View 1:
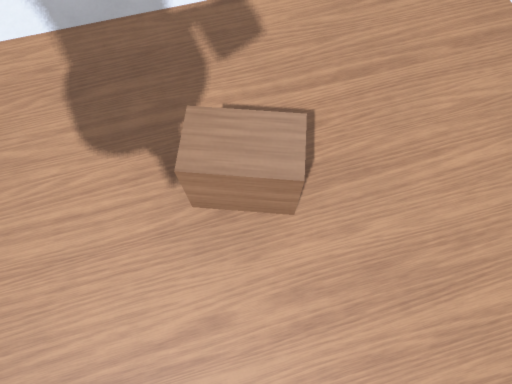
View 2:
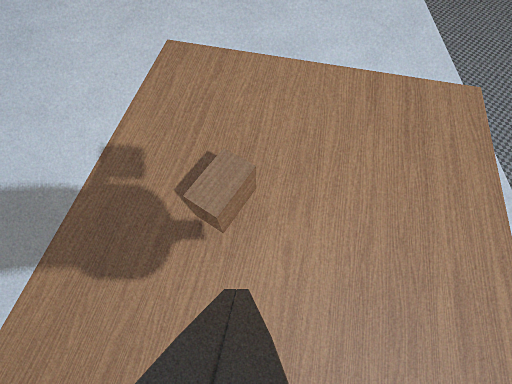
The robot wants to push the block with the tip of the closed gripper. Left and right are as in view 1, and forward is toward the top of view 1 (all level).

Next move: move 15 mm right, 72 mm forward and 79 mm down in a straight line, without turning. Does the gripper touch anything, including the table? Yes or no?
No
